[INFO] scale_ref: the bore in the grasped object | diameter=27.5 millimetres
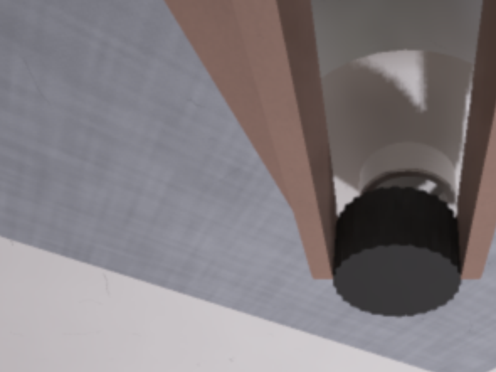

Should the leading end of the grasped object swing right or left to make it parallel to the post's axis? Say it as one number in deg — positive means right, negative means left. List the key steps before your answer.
Leading end at (397, 229)
10 mm back along its center line: (397, 262)
If it were straight, that would be at (396, 262)
The difference has a component of 0.2 px right
At about 4.03 px/mm, that's 0.2 / 4.03 = 0.0 mm
Its back end leans asin(0.0 / 10) = 0° that way
Answer: 0
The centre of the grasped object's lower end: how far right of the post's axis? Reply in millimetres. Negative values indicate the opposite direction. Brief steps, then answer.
Leading end at (397, 229), post at (407, 206)
Gap along the axis ≈ 9.7 mm
Pushed straight on, it lands at (397, 200)
Its miss has a component of 10.5 px left
Scale that way ≈ 3.78 px/mm
Offset = 10.5 / 3.78 = 2.8 mm
Answer: -2.8
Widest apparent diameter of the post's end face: 94 px
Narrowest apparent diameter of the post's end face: 65 px
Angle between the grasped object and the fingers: 90 degrees
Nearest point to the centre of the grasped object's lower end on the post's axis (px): (407, 235)
